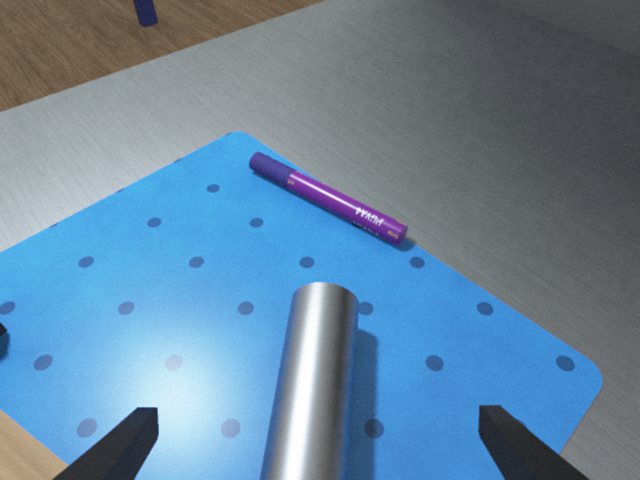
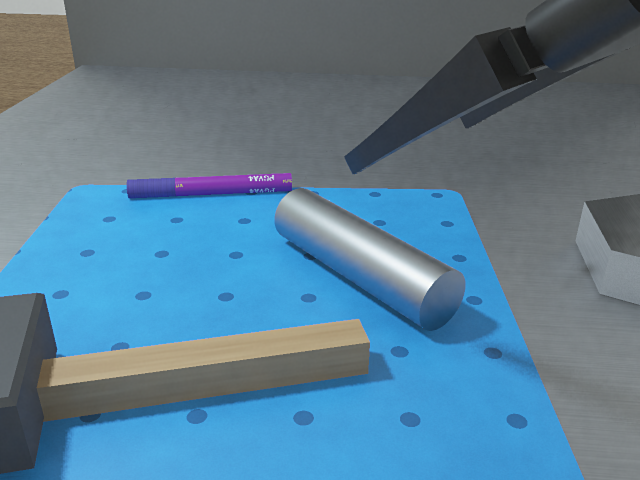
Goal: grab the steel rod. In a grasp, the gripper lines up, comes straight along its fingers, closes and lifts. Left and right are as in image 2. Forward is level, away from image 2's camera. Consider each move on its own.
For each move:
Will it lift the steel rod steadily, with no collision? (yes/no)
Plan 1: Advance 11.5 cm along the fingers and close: no
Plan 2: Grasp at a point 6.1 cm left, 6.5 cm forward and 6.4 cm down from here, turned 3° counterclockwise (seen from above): no
